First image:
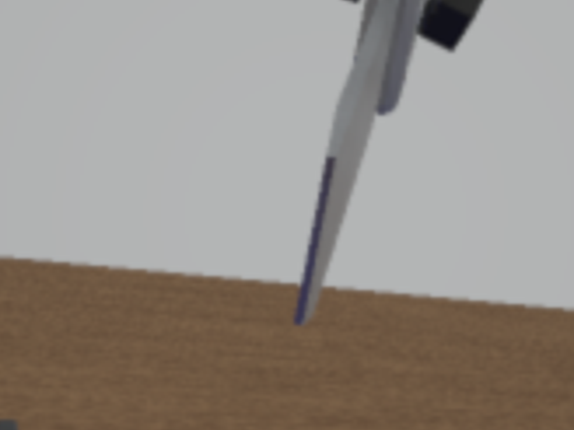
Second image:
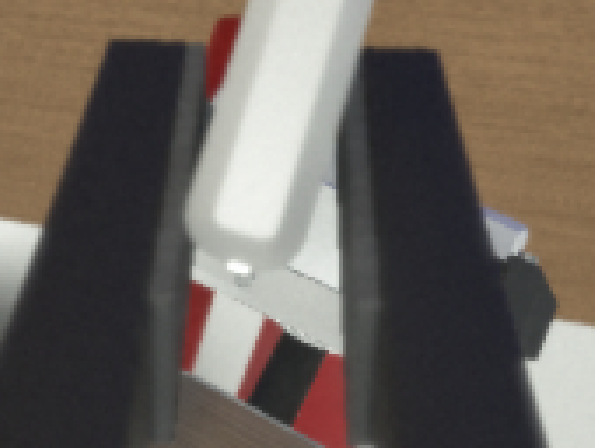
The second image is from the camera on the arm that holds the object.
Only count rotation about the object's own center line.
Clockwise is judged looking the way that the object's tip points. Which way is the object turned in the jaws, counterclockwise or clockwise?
clockwise
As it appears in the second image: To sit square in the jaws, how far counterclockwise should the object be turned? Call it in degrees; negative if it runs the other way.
15
